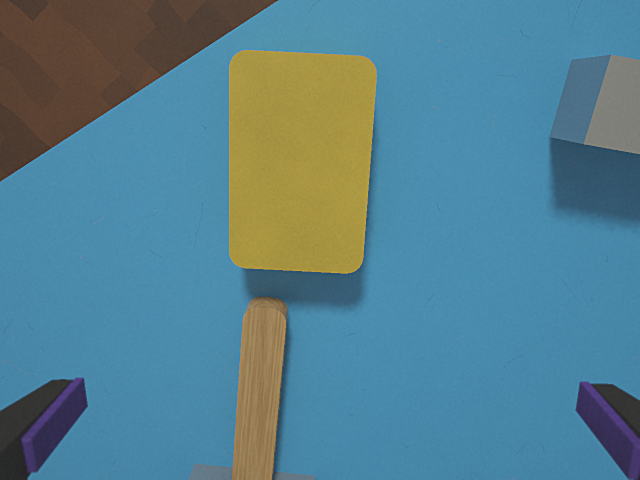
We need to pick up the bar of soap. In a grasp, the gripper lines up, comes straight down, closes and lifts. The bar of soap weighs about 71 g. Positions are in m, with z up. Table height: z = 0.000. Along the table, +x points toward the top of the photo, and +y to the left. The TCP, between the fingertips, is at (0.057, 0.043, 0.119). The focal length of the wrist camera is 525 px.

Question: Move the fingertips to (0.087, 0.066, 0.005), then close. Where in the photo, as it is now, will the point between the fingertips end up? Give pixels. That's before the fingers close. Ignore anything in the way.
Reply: (270, 163)

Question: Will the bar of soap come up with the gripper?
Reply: Yes.

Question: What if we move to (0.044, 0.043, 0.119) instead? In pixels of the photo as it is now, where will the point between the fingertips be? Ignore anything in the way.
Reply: (329, 448)

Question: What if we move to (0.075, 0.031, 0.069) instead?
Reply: (371, 237)
